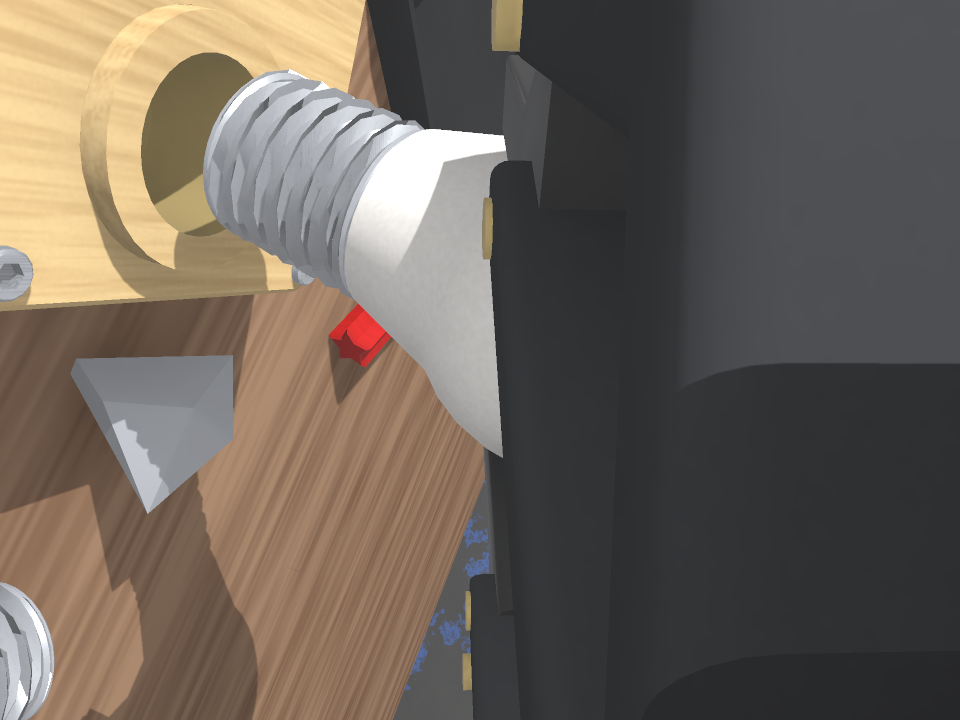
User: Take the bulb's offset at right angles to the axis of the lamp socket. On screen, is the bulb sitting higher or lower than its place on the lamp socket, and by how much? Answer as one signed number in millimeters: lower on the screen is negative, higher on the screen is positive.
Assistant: +1.0 mm

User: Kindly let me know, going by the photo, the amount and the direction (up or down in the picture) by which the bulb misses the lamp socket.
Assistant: Up, 1.0 mm

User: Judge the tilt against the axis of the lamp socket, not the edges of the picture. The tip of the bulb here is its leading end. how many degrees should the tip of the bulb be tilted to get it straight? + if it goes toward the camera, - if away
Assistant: +3°

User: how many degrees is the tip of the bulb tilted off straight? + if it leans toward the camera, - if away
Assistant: -3°

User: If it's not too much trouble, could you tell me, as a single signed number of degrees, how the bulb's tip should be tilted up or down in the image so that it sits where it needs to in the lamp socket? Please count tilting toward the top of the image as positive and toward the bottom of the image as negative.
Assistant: -9°

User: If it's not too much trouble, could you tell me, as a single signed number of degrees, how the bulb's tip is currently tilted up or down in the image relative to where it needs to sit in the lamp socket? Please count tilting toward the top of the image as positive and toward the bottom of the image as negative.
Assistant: +9°
